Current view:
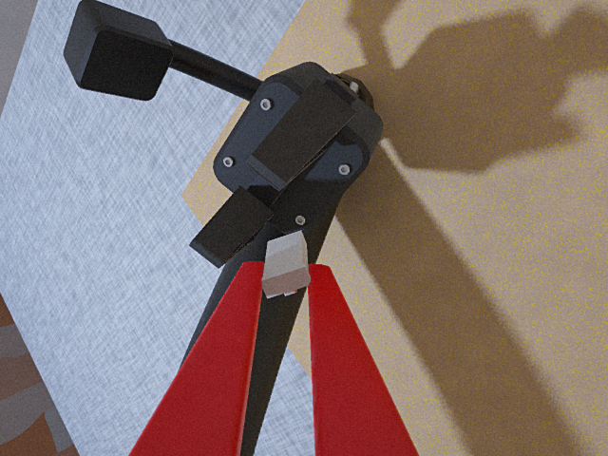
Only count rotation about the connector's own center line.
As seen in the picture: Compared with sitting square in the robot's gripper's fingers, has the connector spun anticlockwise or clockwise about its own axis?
anticlockwise
